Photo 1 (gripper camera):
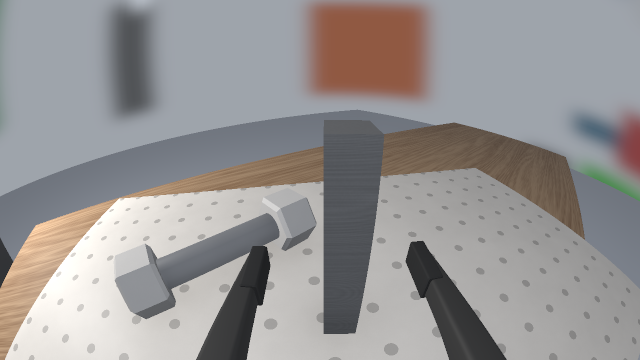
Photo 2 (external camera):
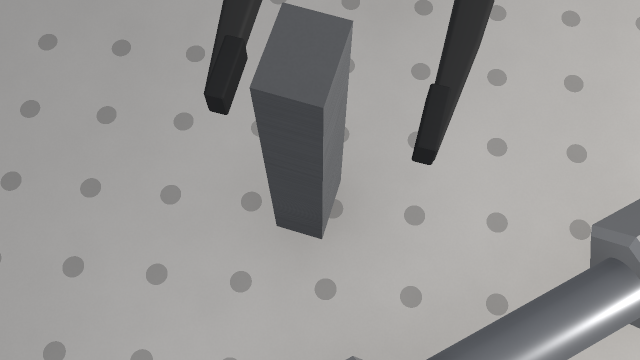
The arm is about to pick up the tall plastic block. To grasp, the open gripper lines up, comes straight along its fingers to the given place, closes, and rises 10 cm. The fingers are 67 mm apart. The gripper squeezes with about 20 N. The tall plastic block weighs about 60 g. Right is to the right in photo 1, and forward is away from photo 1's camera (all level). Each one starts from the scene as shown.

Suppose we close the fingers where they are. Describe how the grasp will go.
It's held firmly, and lifts cleanly.

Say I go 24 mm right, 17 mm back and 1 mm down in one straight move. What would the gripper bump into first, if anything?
Nothing

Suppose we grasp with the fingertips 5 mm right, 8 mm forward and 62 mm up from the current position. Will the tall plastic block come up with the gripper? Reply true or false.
true
